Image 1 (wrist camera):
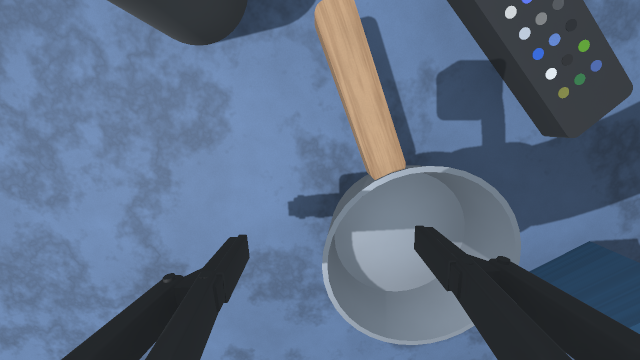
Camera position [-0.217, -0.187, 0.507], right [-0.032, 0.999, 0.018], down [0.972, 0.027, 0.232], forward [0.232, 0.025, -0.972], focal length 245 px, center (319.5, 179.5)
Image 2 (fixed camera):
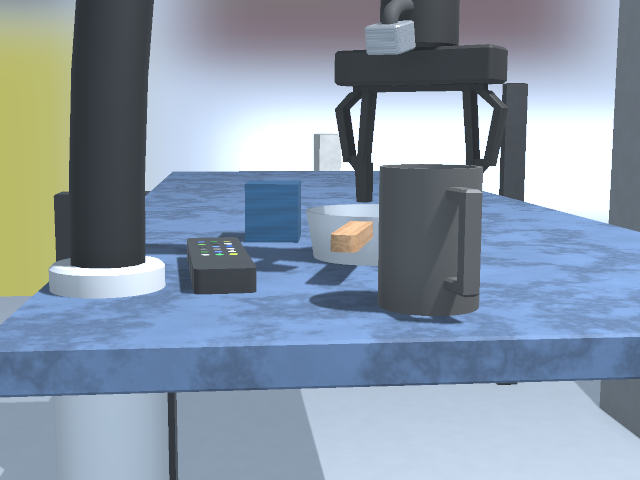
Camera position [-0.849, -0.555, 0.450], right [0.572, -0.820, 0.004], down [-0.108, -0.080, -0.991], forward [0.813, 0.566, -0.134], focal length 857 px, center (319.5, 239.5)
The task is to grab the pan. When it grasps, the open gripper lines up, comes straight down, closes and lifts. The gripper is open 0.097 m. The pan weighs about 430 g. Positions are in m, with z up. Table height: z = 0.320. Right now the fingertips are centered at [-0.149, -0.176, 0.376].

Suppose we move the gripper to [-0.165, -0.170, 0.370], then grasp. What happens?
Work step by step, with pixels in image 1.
Open fingertips: [260, 216] and [423, 208]
Their height above the table: 0.050 m
Way in: clear.
Between the pads: nothing. They close 0.004 m short of it.
Answer: The fingers miss it, and close on air.
